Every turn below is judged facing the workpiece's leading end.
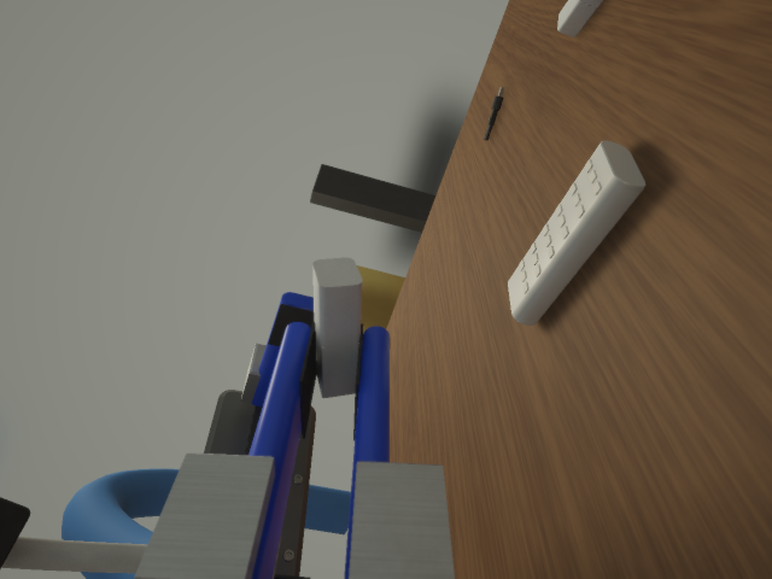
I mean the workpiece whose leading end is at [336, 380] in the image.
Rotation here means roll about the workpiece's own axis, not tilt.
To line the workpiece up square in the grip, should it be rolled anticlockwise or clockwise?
Anticlockwise
